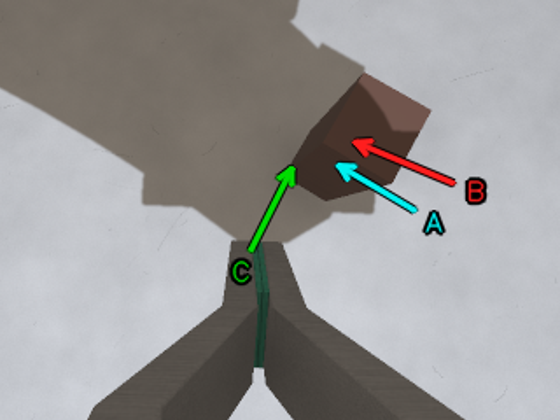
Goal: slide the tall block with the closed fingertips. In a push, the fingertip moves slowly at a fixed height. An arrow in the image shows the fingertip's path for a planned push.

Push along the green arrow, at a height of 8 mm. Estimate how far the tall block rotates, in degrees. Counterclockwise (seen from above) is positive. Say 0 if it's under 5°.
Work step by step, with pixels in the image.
The push goes from (251, 250) to (291, 168).
In the image, it goes mostly up.
The center of mass is at (340, 150). Projected to the push's height, it's at (321, 163).
The push's line passes left of the center of mass.
Pushing up, left of the center of mass, turns it clockwise.
Answer: -25
